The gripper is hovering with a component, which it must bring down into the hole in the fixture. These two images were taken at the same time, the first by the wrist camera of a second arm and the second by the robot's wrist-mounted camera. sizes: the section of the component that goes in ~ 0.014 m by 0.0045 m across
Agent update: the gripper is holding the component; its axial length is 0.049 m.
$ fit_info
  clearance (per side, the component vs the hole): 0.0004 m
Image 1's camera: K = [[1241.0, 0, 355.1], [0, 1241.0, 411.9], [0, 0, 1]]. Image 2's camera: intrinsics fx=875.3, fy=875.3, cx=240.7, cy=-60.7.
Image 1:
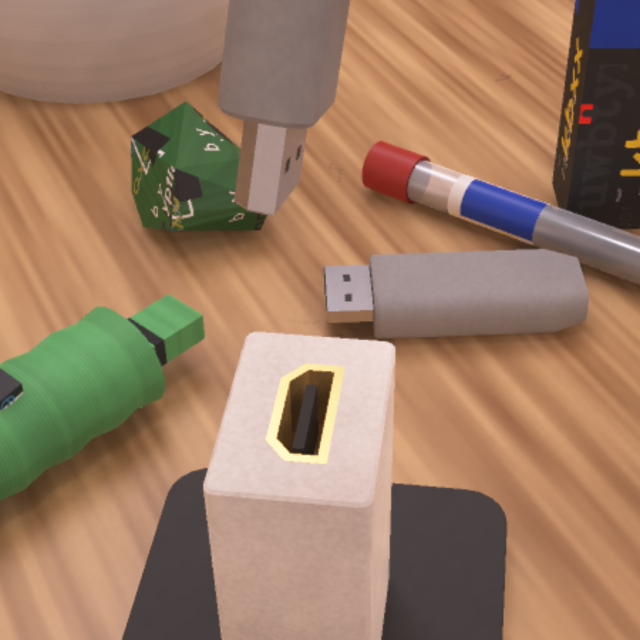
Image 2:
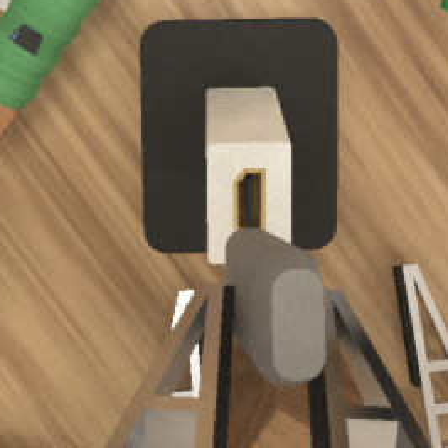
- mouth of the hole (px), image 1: [304, 410]
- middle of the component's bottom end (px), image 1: [265, 195]
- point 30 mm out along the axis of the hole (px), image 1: [296, 197]
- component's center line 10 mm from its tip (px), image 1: [279, 97]
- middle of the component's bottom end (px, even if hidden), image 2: [242, 274]
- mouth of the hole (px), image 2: [249, 204]
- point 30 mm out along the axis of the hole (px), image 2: [257, 267]
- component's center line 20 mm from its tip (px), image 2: [260, 290]
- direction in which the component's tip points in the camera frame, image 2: [-0.16, 0.23, 0.96]
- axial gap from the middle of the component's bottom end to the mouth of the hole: 0.0306 m
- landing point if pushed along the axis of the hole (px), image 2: [236, 208]
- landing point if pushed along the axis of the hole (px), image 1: [278, 413]
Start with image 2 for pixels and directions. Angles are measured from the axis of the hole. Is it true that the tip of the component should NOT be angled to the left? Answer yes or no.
yes
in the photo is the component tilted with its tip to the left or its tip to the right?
left
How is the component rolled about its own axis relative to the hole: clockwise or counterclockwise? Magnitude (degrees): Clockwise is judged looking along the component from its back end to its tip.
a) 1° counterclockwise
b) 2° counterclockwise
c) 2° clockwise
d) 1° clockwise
c
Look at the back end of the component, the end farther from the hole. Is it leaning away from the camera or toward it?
Toward it
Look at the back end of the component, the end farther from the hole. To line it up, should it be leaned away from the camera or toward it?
Away
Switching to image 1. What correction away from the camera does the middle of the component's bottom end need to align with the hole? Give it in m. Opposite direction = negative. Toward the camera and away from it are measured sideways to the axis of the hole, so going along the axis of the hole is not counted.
+0.0003
